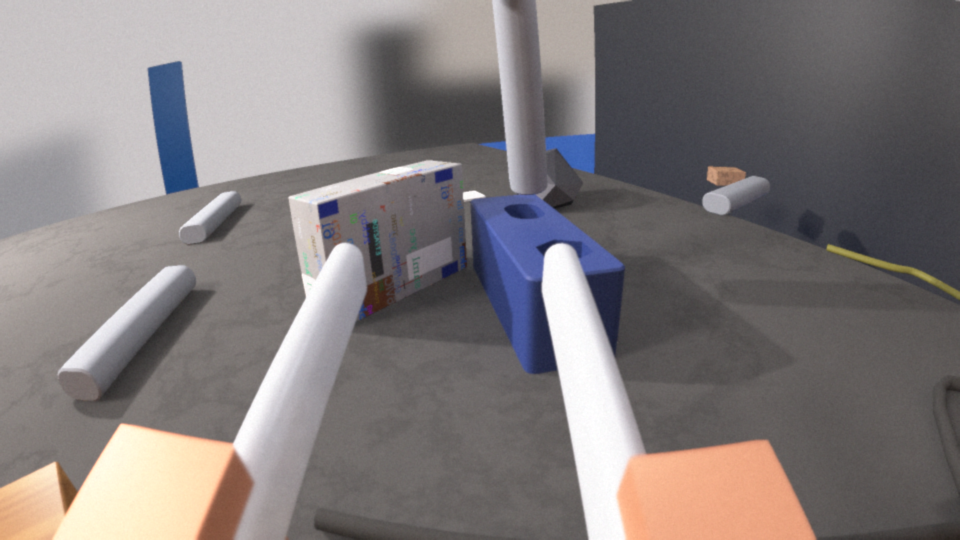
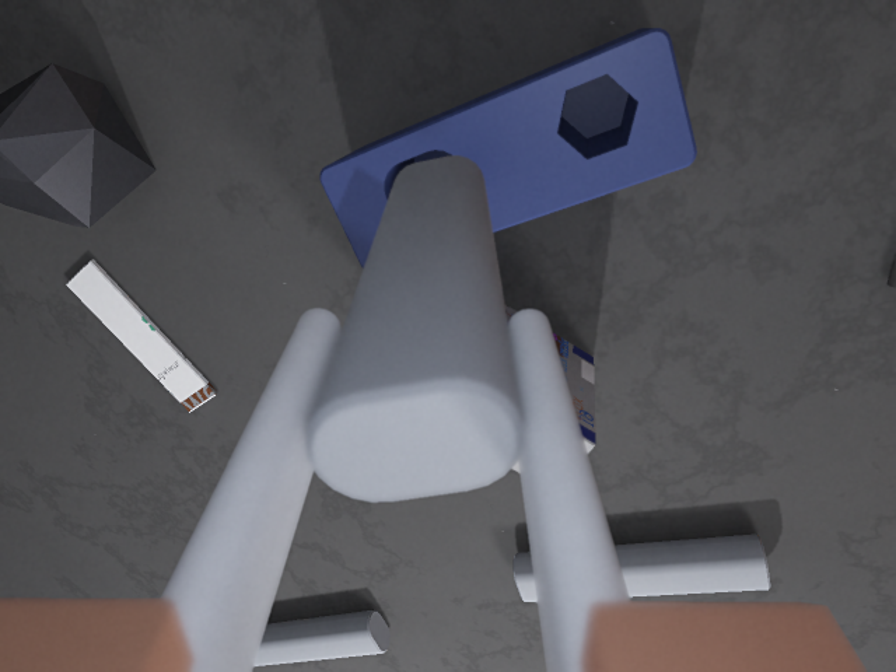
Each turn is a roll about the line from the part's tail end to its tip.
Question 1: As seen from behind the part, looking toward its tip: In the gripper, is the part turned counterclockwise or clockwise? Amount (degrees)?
11° counterclockwise
